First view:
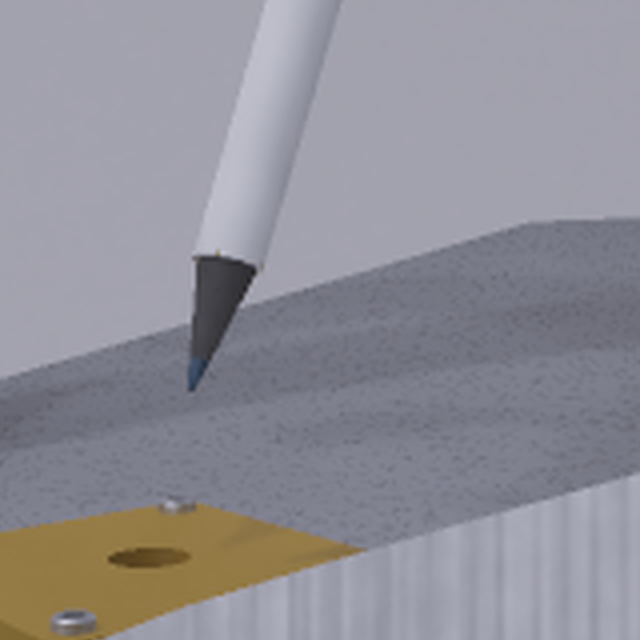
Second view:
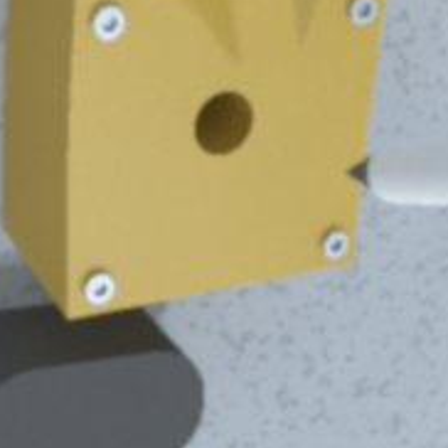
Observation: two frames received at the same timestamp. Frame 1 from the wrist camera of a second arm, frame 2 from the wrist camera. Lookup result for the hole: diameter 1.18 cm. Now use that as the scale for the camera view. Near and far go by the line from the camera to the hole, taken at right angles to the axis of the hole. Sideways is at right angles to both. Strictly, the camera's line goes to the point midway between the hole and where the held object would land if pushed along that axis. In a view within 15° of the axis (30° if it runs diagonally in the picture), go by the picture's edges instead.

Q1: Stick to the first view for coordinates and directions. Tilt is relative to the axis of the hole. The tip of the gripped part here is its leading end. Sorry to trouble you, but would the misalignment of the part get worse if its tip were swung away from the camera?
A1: No
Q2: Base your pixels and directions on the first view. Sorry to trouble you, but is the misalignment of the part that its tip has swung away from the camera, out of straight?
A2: No
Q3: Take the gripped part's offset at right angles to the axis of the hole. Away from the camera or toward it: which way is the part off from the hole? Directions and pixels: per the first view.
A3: toward
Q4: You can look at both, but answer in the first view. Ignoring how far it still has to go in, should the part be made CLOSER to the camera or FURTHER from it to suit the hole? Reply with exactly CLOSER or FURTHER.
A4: FURTHER
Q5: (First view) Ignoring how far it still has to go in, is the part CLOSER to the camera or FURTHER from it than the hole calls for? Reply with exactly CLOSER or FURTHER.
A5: CLOSER
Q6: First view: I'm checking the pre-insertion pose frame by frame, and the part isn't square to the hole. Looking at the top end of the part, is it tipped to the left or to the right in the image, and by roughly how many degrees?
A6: To the right, about 15.5°
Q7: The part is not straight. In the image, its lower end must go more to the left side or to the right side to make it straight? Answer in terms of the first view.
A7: right
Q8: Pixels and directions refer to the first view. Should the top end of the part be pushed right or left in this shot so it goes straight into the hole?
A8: Left.
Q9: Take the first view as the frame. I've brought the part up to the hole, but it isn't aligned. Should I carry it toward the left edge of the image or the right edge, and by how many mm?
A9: The left edge, 5.2 mm
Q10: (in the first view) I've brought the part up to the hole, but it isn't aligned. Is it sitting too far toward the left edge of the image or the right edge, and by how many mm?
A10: The right edge, 5.2 mm
